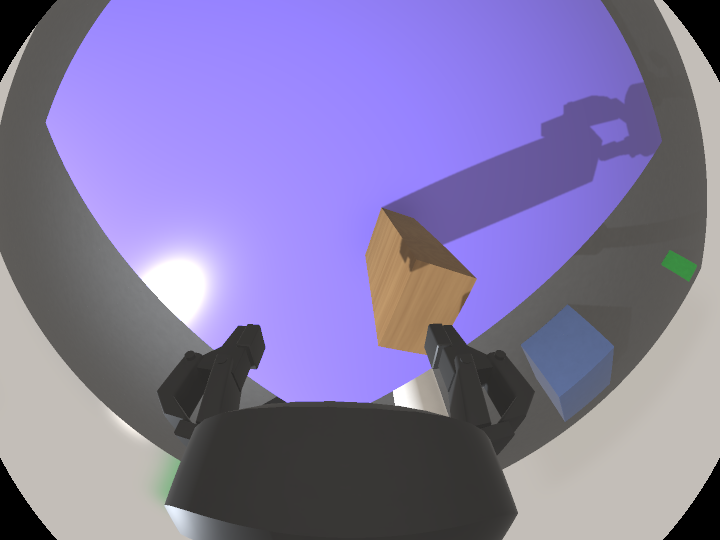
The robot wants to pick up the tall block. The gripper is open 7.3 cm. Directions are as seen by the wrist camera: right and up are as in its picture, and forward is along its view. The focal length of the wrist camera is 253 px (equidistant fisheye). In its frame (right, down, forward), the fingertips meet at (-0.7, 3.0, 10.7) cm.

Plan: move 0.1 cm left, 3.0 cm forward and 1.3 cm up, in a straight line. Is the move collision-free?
No

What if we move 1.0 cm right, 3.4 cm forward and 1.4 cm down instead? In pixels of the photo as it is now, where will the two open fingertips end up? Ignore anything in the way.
(301, 345) and (426, 343)

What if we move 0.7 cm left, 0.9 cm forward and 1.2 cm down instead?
(258, 354) and (406, 355)

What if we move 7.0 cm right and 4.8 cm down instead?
(413, 428) and (532, 403)
